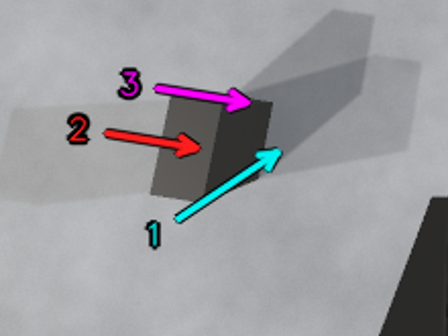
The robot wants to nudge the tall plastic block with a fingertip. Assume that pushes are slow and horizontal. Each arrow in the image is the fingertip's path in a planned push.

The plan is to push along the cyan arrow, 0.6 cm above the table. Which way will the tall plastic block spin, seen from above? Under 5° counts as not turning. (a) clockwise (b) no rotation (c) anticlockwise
c
